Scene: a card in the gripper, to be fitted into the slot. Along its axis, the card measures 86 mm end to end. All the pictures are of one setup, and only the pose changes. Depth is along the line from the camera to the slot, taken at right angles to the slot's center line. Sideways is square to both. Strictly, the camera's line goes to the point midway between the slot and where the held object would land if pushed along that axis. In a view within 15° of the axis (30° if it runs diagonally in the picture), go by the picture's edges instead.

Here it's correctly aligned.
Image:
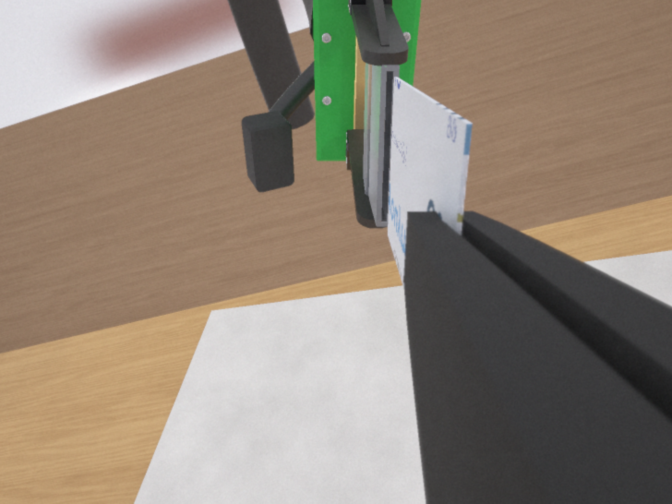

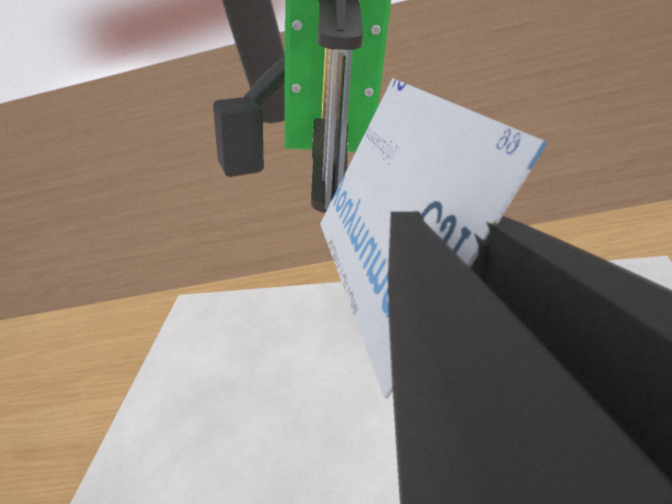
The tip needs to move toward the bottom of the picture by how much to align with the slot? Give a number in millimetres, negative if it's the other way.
-2.9

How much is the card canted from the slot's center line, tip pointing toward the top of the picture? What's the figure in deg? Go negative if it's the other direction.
2

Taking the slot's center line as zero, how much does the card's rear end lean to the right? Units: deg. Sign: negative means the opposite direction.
9

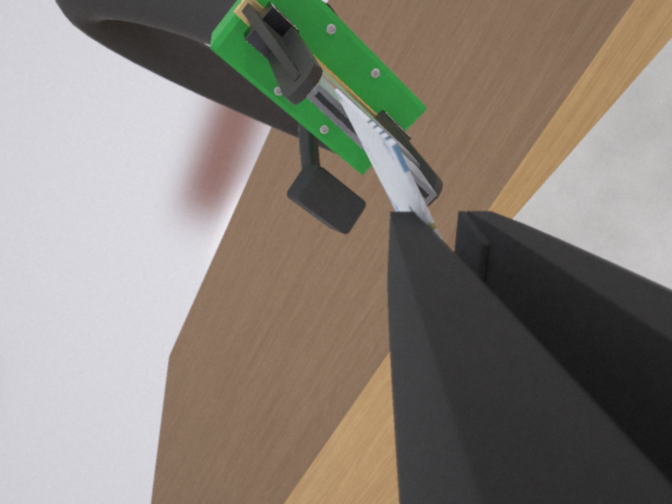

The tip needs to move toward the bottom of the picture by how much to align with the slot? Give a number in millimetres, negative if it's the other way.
-2.4

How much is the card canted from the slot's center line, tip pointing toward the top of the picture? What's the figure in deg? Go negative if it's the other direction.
0

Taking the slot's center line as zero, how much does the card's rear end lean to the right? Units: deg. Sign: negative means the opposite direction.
5

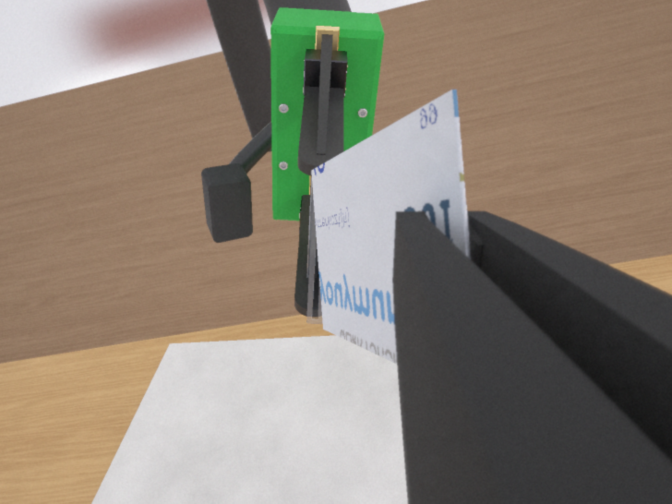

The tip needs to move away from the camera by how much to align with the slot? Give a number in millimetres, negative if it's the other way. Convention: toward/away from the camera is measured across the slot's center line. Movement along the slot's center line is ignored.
7.2

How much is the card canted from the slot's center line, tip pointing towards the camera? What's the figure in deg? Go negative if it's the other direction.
-26

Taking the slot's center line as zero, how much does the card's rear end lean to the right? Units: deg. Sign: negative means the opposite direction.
17

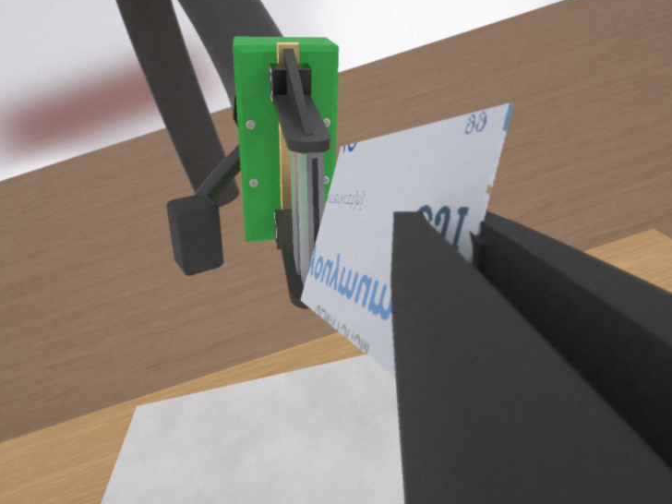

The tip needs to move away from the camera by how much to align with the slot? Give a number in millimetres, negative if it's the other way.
6.1

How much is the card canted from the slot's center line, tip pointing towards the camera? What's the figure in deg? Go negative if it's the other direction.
-3

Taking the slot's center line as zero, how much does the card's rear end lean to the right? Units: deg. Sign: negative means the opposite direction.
12

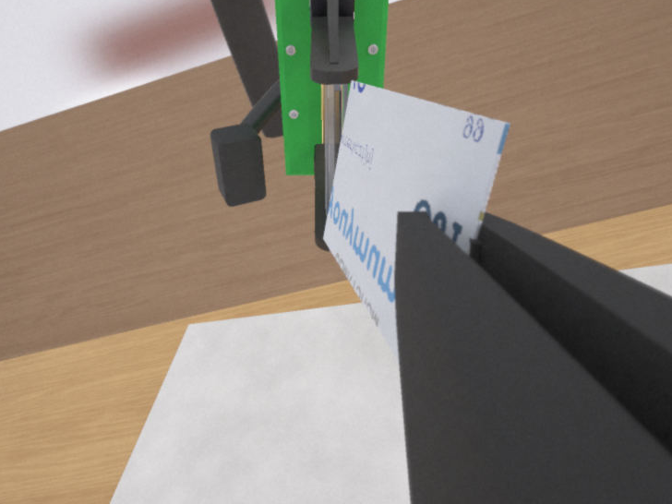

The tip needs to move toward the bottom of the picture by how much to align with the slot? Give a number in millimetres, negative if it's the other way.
4.4

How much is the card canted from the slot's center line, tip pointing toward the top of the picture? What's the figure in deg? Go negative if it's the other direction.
0

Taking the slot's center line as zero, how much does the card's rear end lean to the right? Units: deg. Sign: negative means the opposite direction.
14

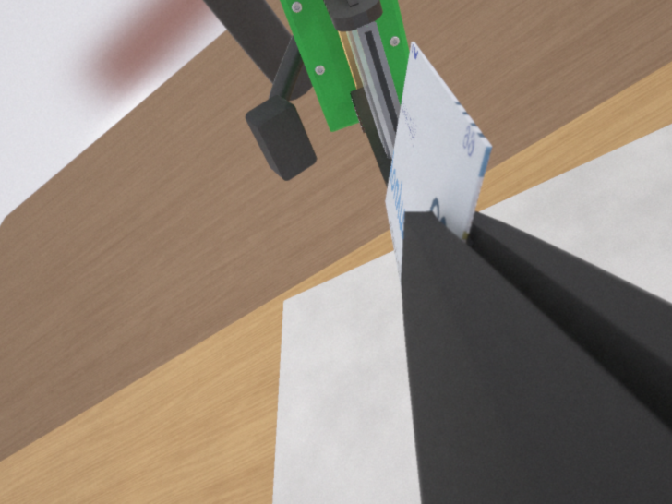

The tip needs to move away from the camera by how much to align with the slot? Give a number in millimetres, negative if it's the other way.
-3.0

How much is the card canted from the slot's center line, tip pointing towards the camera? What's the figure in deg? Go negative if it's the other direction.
1

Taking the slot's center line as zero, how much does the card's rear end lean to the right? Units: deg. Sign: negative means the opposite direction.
-4

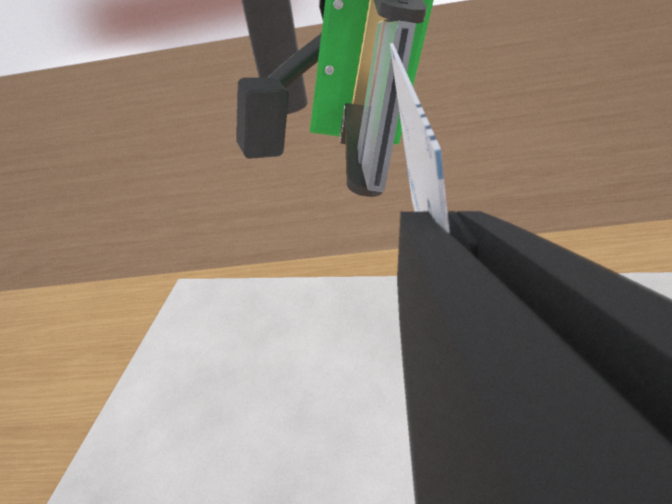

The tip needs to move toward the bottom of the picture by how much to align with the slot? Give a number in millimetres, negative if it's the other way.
-3.1

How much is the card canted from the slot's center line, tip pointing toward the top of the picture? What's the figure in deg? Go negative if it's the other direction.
9

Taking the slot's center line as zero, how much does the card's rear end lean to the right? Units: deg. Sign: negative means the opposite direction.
-2
